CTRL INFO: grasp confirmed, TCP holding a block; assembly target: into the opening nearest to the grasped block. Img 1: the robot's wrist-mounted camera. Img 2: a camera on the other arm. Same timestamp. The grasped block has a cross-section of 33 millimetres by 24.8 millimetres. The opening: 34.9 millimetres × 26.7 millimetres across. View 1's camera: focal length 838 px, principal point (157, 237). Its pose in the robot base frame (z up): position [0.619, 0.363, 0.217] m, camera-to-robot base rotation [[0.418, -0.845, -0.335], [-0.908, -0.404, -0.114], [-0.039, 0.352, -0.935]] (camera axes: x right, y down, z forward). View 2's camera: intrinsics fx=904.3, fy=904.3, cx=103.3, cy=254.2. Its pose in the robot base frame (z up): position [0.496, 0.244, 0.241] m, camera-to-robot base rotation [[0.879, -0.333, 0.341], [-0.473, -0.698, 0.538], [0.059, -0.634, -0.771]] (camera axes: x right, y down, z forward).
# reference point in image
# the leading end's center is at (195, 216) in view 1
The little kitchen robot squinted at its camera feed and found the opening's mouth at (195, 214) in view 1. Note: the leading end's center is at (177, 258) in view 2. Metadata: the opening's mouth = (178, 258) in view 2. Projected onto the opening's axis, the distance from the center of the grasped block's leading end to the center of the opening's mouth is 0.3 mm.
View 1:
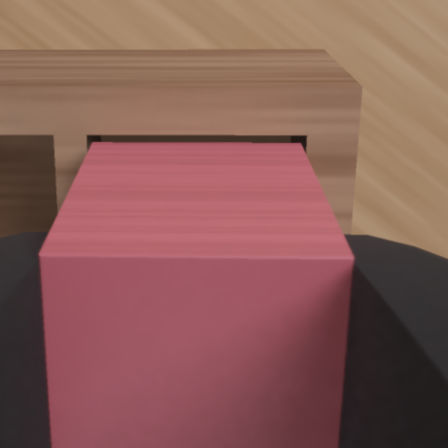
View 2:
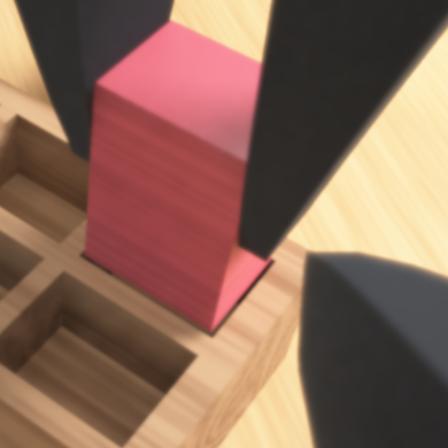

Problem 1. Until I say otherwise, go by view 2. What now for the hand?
It's lined up and straight, so push it straight in.
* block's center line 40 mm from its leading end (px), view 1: (194, 326)
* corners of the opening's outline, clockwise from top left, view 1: (86, 134), (307, 135), (298, 290), (92, 288)
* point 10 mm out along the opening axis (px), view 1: (195, 236)
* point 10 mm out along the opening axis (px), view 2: (183, 228)
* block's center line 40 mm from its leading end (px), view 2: (202, 122)
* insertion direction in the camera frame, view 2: [-0.06, 0.63, 0.77]
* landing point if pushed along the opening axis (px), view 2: (177, 258)
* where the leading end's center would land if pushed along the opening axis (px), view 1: (195, 215)
